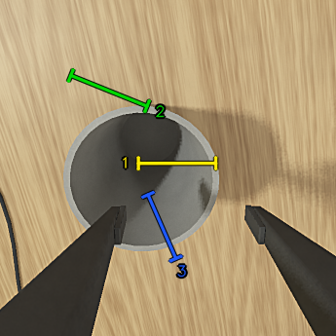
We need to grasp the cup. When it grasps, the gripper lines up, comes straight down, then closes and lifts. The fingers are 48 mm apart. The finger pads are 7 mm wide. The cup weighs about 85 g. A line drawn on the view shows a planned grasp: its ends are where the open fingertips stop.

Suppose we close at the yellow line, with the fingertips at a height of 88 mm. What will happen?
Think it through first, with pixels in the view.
Open fingertips: (138, 163) and (215, 163)
Way in: clear.
The fingers overlap it by 23 mm from their tips.
Width at the pads: 4 mm
Once gripped, the pads press on it head-on.
Weight: about 85 g
Center of mass: (146, 152), 39 mm horizontally from the middle of where it's gripped
The pads can hold that.
Answer: It's held firmly, and lifts cleanly.
